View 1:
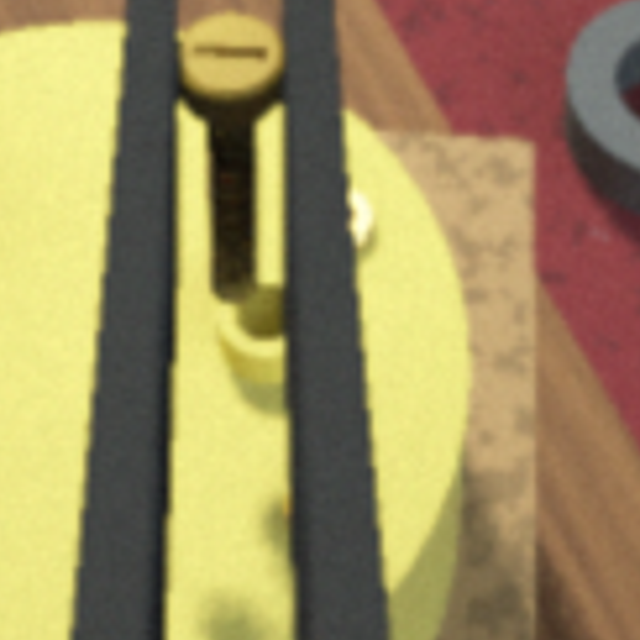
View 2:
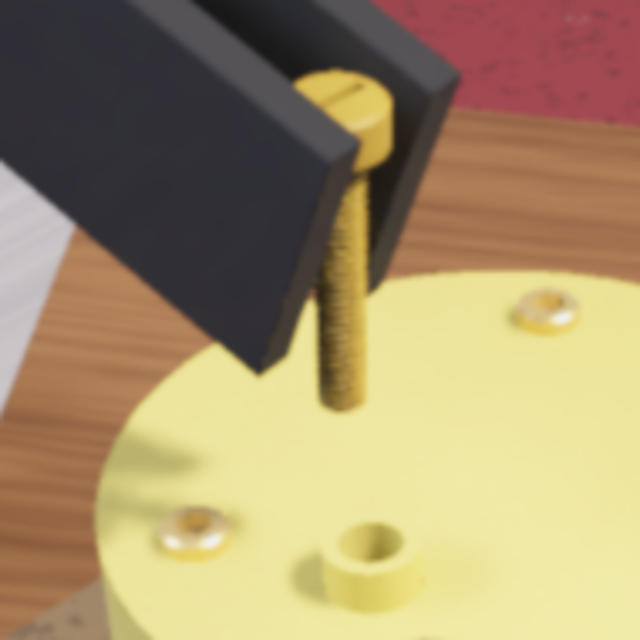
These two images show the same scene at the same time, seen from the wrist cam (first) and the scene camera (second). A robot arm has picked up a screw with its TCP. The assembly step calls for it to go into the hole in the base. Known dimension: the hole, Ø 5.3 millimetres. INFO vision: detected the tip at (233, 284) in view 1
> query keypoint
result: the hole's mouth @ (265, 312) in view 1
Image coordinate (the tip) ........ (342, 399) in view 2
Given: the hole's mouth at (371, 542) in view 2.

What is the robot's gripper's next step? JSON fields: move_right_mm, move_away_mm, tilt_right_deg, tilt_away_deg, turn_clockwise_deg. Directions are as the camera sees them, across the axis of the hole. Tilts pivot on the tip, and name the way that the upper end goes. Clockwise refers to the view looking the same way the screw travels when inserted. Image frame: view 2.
{"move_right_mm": 1.5, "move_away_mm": -4.4, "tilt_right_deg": -2, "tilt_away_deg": 3, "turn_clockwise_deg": 0}
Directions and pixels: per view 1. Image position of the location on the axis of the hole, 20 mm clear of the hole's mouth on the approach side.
(261, 165)
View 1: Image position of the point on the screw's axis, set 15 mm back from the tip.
(231, 157)
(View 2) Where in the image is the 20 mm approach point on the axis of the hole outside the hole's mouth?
(357, 325)
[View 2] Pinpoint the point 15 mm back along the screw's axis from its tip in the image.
(338, 235)
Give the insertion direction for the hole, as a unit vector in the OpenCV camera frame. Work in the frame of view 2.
[0.02, 0.78, 0.62]
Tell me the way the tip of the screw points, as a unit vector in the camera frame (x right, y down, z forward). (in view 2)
[-0.02, 0.75, 0.66]
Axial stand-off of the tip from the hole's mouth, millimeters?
10.5 mm
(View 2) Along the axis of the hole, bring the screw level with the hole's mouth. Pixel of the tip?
(349, 509)
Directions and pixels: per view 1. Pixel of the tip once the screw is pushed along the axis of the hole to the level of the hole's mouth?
(237, 359)
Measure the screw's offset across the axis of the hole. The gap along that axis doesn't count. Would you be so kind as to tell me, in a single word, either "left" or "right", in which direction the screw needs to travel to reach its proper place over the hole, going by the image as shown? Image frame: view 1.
right
